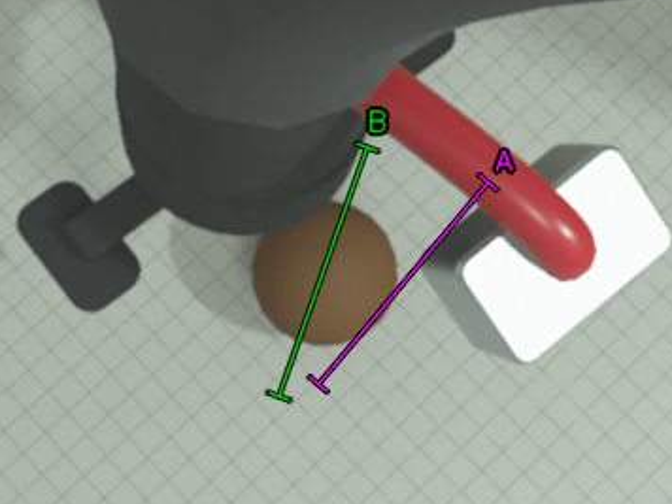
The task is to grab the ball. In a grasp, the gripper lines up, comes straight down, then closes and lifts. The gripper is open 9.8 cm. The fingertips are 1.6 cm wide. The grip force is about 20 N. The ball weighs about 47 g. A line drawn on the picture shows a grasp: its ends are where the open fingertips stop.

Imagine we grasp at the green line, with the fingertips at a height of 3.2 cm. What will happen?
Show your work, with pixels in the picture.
Open fingertips: (278, 396) and (367, 147)
Way in: clear.
The fingers overlap it by 2.1 cm from their tips.
Width at the pads: 5.1 cm
Once gripped, the pads press on it about 10° from head-on.
Weight: about 47 g
Center of mass: (324, 273), 0.1 cm horizontally from the middle of where it's gripped
The pads can hold that.
Answer: It's held firmly, and lifts cleanly.
